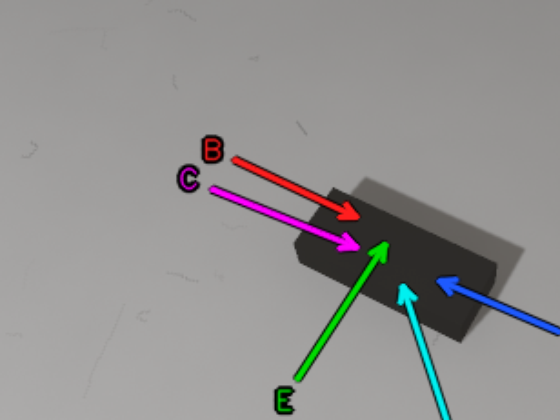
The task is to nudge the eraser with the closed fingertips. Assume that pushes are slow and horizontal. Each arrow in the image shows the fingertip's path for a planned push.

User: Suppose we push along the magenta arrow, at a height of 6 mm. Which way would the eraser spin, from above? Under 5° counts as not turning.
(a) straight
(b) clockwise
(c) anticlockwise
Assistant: a
